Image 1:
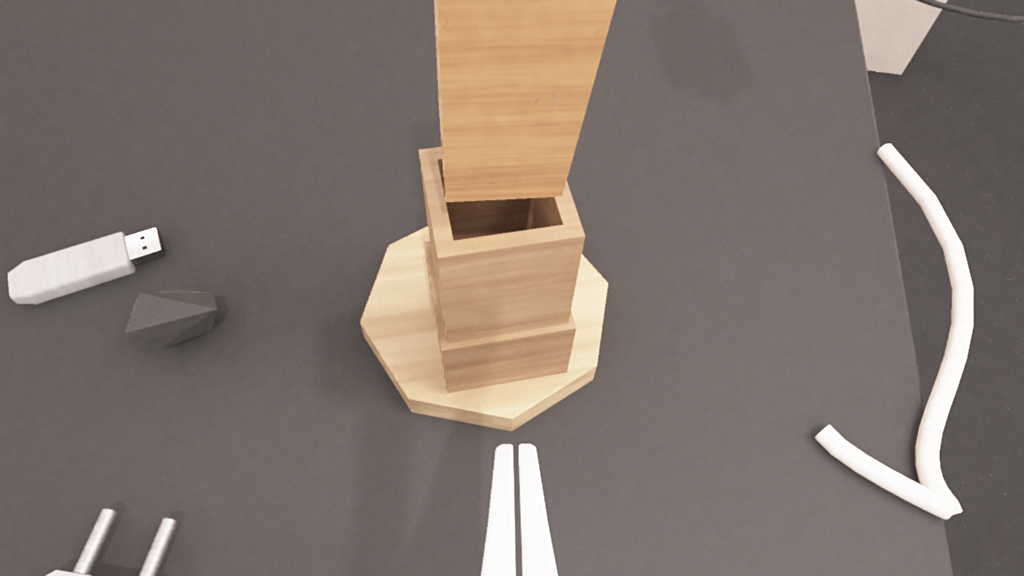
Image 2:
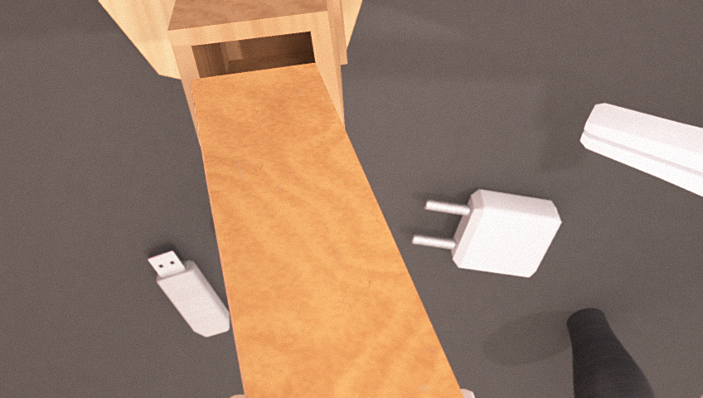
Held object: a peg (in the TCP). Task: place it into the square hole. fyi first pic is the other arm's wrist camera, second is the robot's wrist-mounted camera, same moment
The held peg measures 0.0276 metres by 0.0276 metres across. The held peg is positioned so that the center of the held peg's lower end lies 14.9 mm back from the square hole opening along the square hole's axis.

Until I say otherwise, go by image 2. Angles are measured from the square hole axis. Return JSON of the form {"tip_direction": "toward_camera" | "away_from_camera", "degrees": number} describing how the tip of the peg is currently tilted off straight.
{"tip_direction": "away_from_camera", "degrees": 3}
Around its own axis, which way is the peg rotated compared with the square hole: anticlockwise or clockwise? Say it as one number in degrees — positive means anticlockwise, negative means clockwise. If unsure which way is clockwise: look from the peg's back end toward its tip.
-6
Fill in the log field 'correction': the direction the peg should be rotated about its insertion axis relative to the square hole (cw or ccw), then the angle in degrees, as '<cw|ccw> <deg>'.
ccw 6
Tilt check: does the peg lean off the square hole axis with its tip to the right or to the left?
Left
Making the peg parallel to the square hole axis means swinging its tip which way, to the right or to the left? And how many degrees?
Right, 11 degrees
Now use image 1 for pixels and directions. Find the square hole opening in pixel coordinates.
x=498, y=191
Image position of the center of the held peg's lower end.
x=499, y=149
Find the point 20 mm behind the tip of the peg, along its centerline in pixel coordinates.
x=504, y=96
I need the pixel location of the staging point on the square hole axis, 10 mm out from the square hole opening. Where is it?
x=498, y=164
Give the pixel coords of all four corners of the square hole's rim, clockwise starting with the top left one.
x=437, y=159, x=538, y=146, x=563, y=224, x=453, y=240
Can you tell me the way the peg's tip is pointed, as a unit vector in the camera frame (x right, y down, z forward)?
[-0.07, 0.38, 0.92]
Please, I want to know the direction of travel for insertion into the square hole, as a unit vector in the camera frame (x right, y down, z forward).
[-0.03, 0.55, 0.83]
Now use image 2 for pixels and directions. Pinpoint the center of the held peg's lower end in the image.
x=259, y=124
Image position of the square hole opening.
x=261, y=89
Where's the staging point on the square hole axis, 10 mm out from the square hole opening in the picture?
x=259, y=112
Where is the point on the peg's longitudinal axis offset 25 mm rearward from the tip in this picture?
x=277, y=188
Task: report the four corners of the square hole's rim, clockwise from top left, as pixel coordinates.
x=191, y=45, x=310, y=31, x=326, y=130, x=217, y=143
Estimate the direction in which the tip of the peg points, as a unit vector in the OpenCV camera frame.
[-0.24, -0.60, 0.76]
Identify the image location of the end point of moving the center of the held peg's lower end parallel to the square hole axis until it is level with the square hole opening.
x=261, y=89
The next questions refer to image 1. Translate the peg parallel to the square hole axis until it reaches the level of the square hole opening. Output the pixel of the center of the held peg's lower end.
x=498, y=191
